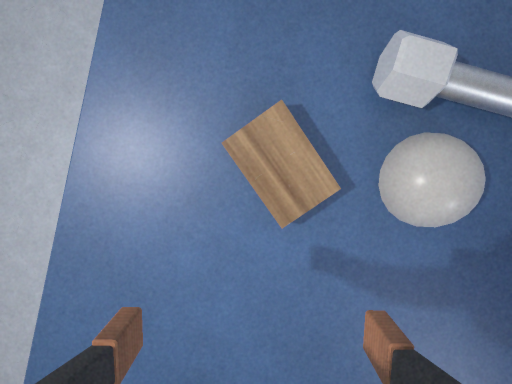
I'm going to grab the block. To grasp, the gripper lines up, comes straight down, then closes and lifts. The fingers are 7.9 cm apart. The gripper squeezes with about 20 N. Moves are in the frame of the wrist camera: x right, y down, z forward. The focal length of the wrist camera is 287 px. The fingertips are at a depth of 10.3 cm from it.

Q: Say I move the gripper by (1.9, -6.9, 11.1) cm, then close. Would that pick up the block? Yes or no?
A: Yes

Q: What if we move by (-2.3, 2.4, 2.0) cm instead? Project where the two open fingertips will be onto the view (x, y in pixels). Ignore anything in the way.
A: (107, 362) and (292, 364)

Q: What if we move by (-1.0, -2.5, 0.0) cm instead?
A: (114, 255) and (334, 258)

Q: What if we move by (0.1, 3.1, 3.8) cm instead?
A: (175, 352) and (336, 354)

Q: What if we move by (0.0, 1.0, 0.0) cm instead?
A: (143, 354) and (363, 357)
